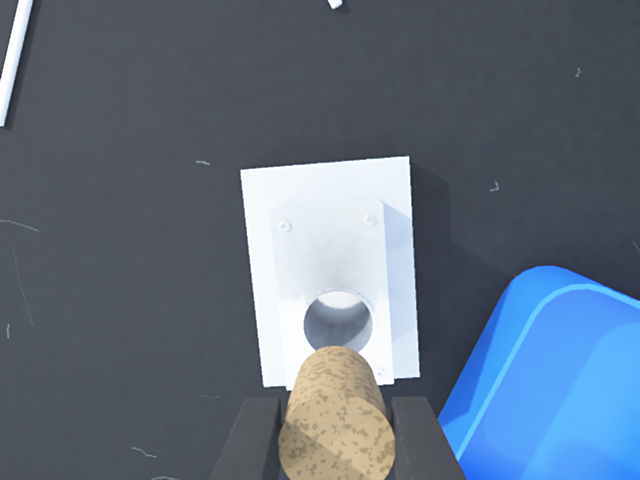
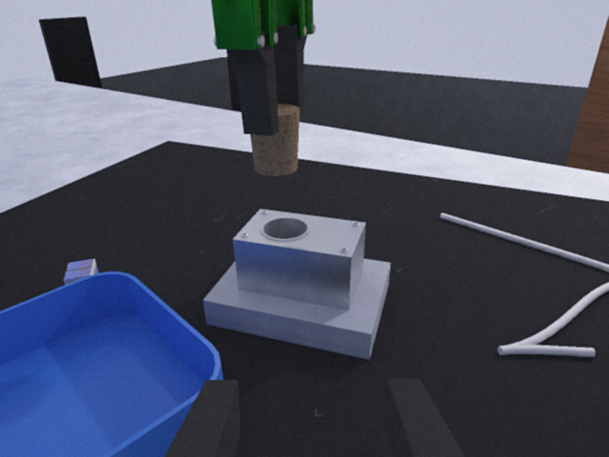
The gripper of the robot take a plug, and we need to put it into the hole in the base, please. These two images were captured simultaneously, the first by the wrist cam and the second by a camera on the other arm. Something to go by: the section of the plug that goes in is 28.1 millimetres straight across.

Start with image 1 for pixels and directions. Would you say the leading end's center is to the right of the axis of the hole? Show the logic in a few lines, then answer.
Leading end at x=335, y=383, hole at x=337, y=325
Gap along the axis ≈ 39.6 mm
Pushed straight in, it lands at x=334, y=337
Its miss has a component of 3.3 px left
Scale that way ≈ 2.46 px/mm
Offset = 3.3 / 2.46 = 1.3 mm
Final answer: no
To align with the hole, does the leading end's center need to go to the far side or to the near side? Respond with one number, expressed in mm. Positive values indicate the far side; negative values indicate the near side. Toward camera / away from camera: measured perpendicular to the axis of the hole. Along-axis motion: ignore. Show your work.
Image 1: leading end at x=335, y=383, hole at x=337, y=325
Image 2: leading end at x=276, y=168, hole at x=285, y=227
Let g be the gap along the axis, d the offset away from image 1's camera, and s the offset to the right in image 1
s ≈ -1.3 mm
In image 1 it looks 18.4 mm out along the axis: 0.34 g + 0.94 d + 0.01 s = 18.4
In image 2 it looks 36.5 mm out along the axis: 0.88 g + 0.19 d - 0.43 s = 36.5
Solving: g = 39.7 mm, d = 5.2 mm
Final answer: -5.2
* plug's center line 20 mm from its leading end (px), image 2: x=274, y=135
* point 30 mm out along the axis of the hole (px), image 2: x=283, y=184
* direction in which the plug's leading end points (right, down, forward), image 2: [0.02, 0.87, 0.48]
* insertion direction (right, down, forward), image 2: [0.02, 0.87, 0.48]
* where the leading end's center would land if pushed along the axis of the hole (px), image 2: x=278, y=225
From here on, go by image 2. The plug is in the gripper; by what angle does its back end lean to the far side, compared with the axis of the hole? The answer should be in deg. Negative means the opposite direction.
0
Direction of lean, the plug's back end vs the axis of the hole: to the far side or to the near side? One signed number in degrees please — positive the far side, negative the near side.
0
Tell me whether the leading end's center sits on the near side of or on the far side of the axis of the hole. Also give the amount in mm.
far side, 3.3 mm
